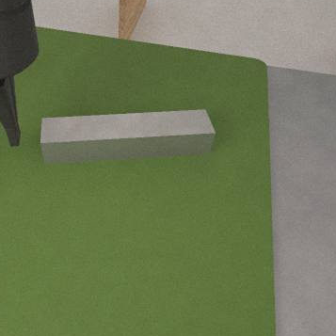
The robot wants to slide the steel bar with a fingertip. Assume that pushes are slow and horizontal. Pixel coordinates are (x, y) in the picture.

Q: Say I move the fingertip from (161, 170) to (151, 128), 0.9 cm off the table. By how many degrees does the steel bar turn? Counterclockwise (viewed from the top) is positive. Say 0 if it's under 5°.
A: 27
